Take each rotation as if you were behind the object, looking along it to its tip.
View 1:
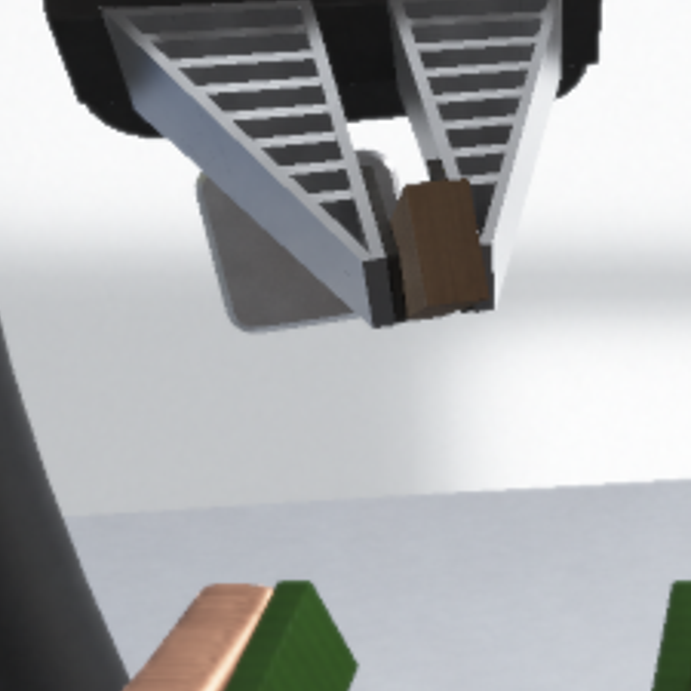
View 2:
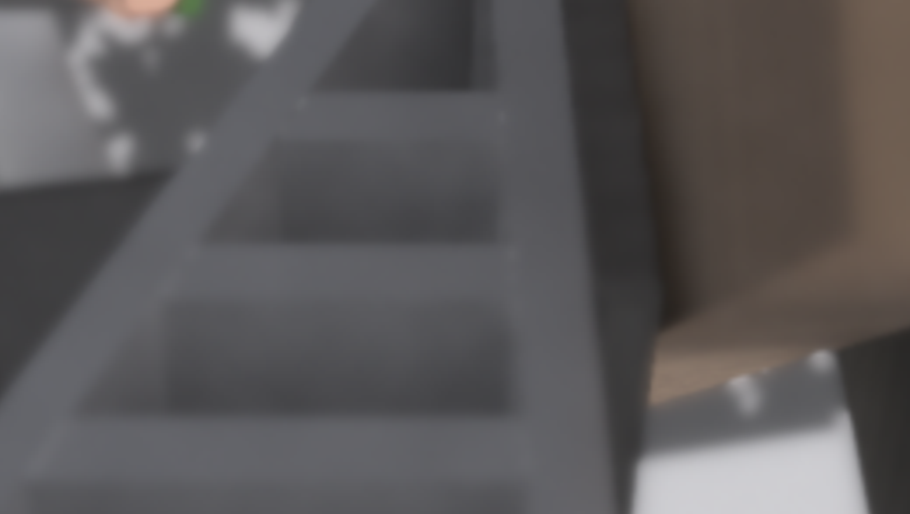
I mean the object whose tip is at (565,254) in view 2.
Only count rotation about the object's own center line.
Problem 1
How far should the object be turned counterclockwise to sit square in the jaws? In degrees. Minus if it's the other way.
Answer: -2
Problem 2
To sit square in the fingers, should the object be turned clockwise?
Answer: yes
